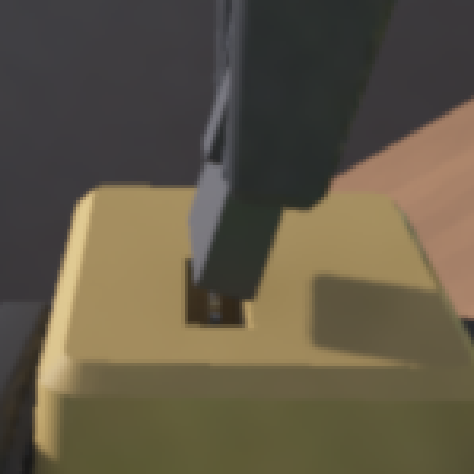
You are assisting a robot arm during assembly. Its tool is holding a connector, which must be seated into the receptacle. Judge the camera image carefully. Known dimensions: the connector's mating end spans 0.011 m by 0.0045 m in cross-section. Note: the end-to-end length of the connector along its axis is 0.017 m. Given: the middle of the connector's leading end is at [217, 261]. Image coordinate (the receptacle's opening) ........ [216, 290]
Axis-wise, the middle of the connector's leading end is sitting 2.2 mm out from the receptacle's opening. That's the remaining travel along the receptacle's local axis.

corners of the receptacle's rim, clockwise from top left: [184, 257], [243, 259], [252, 327], [184, 326]
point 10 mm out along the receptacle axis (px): [223, 161]
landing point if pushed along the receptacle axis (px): [216, 290]
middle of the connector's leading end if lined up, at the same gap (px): [217, 261]

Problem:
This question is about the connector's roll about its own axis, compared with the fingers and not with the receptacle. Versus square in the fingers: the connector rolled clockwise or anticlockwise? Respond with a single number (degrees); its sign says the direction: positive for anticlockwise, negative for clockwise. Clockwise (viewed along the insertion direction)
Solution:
+3

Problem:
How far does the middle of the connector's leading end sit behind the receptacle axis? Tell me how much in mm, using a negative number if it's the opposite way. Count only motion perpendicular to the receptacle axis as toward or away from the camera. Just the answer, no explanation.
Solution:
+0.1

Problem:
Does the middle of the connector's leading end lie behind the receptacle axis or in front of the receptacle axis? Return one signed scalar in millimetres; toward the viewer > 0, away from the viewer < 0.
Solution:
-0.1

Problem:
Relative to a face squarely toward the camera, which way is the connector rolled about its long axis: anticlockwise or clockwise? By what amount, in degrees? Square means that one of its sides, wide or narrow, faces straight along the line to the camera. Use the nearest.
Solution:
anticlockwise, 13 degrees
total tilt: 15 degrees
